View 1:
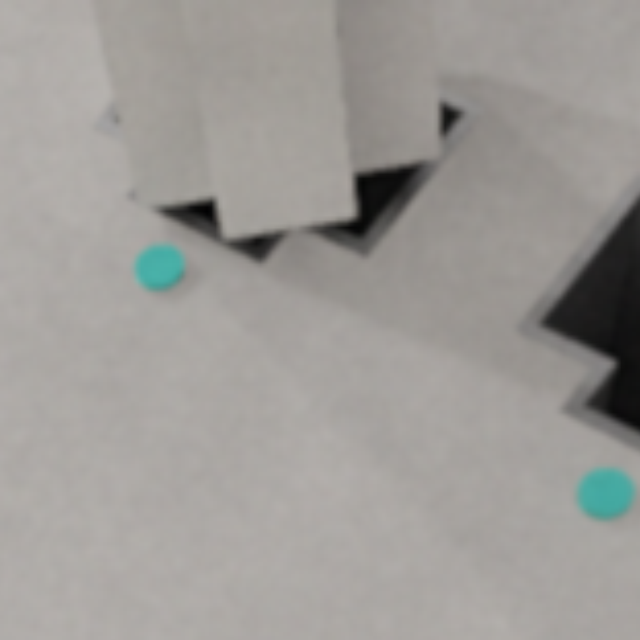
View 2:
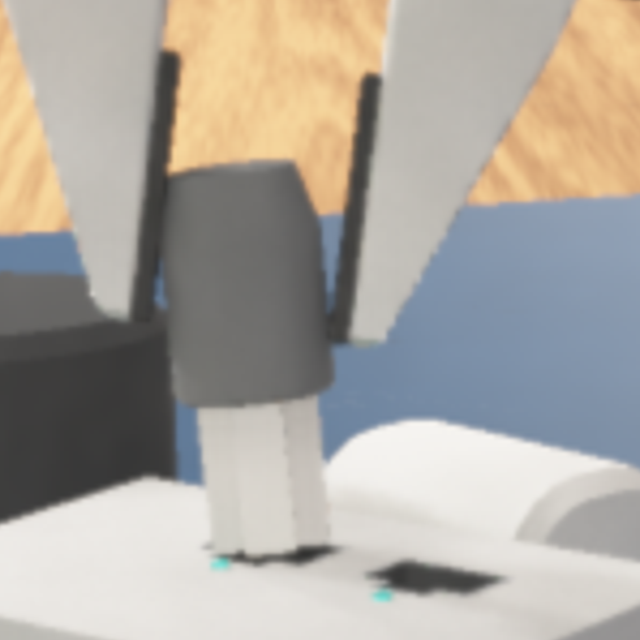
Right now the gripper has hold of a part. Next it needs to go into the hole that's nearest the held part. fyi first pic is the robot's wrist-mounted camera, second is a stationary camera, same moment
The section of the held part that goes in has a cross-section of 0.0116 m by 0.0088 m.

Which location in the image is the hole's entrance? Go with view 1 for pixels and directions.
[285, 117]
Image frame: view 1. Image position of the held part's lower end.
[284, 124]
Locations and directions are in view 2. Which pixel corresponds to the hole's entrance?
[273, 547]
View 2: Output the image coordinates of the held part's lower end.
[272, 543]
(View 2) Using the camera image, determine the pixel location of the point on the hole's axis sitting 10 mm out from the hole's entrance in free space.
[271, 449]
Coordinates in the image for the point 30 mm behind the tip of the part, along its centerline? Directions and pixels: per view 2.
[240, 240]
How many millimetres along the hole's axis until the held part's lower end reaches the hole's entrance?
1 mm
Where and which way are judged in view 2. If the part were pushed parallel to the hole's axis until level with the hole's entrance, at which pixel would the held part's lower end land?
[272, 550]
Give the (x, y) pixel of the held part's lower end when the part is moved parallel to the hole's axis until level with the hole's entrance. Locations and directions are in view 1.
[284, 138]
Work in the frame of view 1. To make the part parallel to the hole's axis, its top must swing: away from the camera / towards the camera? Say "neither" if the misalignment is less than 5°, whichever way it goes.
neither
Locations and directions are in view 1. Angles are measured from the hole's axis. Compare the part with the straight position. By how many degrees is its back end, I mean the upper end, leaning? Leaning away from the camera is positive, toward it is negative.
+3°
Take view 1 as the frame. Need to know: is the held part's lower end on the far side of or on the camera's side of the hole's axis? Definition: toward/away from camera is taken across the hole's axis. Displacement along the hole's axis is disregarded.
Camera's side
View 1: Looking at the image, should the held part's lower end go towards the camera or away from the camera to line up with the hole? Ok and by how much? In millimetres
Away, 1 mm
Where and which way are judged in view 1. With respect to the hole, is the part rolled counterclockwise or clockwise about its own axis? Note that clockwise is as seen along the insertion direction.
Counterclockwise
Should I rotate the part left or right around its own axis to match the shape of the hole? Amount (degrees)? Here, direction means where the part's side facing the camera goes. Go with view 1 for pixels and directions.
Left, 37°
